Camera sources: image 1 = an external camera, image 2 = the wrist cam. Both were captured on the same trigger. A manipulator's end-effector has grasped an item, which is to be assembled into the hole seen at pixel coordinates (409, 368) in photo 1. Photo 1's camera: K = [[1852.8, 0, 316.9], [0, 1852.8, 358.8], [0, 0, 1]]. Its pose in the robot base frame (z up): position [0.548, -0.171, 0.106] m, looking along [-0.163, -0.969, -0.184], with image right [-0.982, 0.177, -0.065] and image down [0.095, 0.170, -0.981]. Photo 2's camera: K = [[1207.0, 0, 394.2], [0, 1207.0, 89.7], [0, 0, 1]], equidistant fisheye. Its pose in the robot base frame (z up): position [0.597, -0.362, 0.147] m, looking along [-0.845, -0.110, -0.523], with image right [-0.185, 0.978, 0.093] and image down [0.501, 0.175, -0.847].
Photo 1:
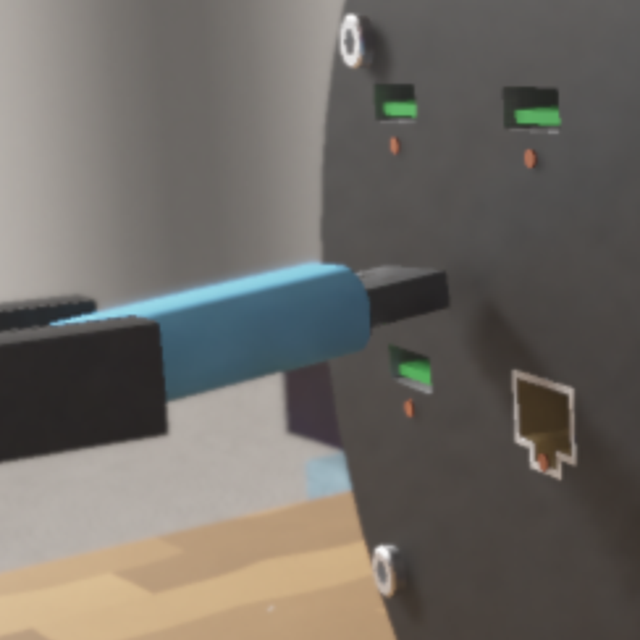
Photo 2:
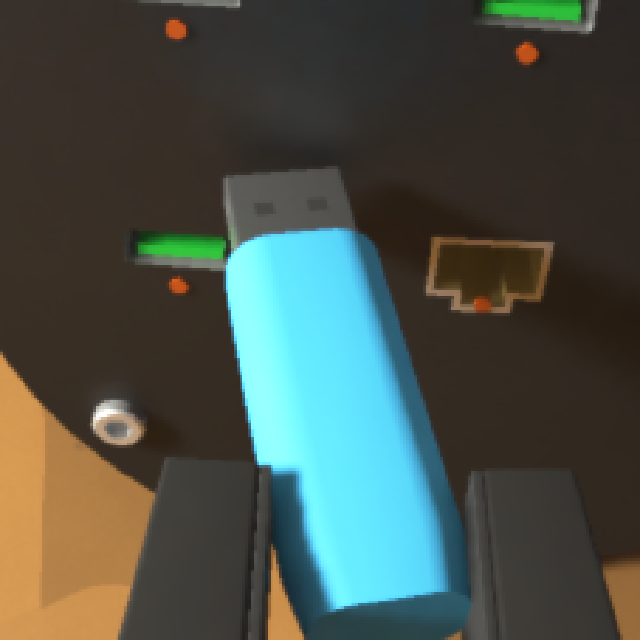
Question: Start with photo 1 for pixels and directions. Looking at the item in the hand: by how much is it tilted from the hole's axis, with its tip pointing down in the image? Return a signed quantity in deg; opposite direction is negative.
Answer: -6
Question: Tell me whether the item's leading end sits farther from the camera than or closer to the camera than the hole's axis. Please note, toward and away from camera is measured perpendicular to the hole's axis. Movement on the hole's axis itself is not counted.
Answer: closer
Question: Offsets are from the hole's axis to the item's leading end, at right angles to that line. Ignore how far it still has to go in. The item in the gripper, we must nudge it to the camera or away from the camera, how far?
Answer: Away from the camera, 13.4 mm.
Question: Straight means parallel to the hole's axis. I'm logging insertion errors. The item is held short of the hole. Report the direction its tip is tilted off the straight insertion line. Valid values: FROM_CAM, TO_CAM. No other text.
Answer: FROM_CAM
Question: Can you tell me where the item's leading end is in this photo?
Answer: (418, 286)
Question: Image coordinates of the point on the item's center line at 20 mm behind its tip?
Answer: (279, 320)
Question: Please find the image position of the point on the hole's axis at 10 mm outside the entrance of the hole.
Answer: (336, 378)
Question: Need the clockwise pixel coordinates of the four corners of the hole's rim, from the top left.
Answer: (388, 343), (429, 357), (431, 394), (390, 379)
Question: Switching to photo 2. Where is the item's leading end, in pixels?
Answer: (282, 186)
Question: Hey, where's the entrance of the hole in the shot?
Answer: (178, 250)
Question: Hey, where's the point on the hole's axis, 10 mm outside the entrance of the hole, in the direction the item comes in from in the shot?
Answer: (167, 310)
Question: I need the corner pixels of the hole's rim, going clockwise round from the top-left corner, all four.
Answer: (123, 229), (233, 237), (232, 270), (125, 262)
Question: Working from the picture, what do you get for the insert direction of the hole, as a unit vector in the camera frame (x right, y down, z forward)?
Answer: [-0.02, -0.53, 0.85]
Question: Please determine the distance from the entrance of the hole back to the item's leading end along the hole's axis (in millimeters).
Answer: 3.3
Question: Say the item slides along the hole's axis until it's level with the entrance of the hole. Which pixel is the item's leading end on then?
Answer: (283, 168)
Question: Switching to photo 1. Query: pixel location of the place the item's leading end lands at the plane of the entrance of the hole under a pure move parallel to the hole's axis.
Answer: (443, 282)
